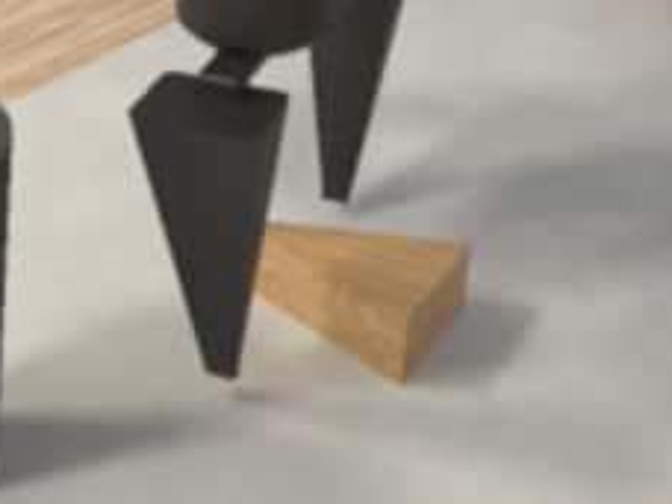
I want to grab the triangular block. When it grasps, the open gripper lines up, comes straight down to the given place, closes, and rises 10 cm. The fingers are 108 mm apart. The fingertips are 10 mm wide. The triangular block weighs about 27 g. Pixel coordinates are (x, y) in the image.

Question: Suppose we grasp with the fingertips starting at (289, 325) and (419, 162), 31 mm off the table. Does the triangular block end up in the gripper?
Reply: No
